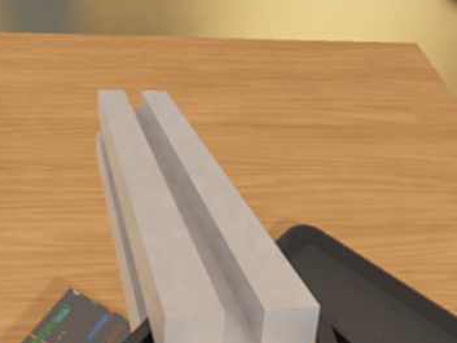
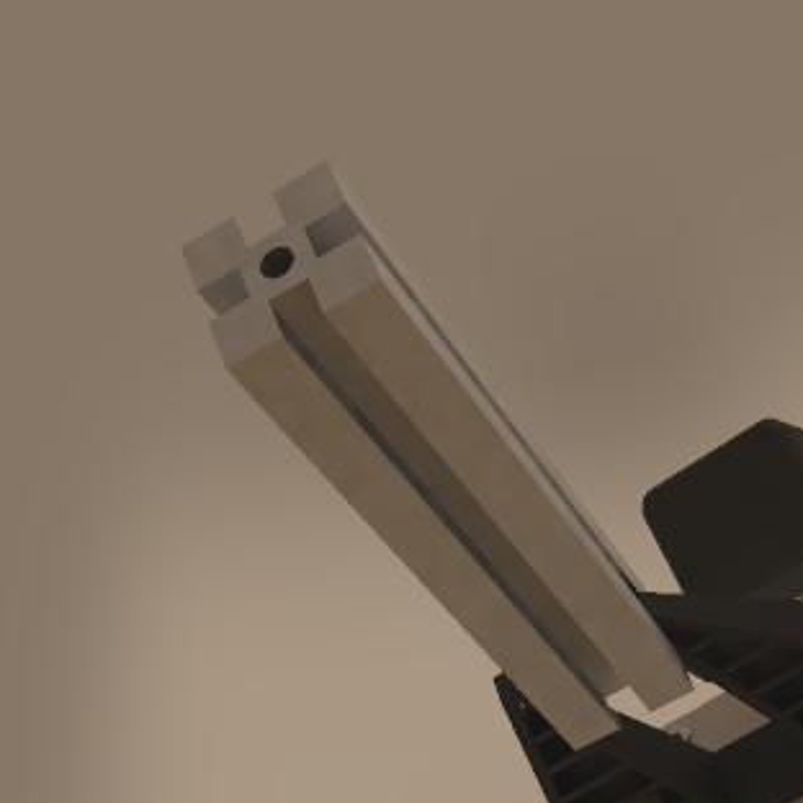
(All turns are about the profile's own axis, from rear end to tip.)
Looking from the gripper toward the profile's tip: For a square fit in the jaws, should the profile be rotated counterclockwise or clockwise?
counterclockwise
